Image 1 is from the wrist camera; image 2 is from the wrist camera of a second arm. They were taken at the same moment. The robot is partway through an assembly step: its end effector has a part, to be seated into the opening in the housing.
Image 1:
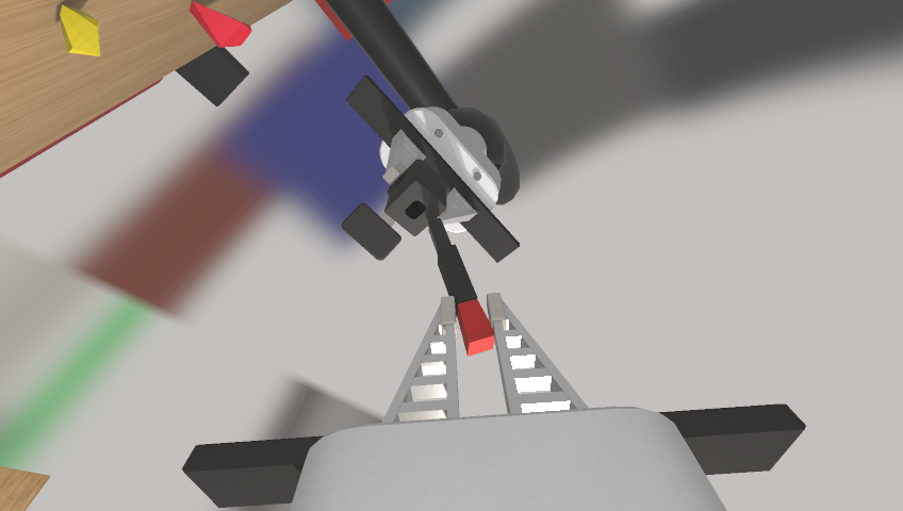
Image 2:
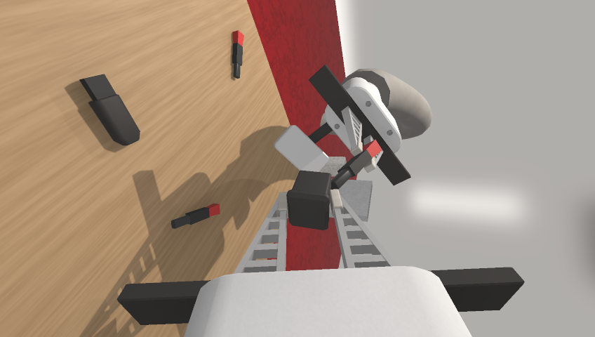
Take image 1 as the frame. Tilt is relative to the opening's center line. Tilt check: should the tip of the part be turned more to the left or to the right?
right
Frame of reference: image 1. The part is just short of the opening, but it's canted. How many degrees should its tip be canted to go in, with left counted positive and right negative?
-19°
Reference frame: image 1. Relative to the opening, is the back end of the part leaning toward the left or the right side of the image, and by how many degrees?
Toward the right side, 19 degrees
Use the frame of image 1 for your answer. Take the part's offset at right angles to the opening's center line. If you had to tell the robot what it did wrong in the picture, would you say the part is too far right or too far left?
I'd say it's too far right.
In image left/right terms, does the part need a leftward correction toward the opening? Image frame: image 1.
Yes
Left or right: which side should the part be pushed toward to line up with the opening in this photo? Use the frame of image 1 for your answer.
left
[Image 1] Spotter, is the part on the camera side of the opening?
No
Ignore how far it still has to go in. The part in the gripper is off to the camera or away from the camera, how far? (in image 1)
Away from the camera, 4.2 mm.
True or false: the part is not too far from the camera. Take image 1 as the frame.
False
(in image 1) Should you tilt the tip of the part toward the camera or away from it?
away
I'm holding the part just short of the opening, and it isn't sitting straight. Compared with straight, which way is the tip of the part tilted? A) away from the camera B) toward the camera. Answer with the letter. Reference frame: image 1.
B
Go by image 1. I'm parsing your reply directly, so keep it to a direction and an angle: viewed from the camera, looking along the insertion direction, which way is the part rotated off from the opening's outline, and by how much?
counterclockwise 48°
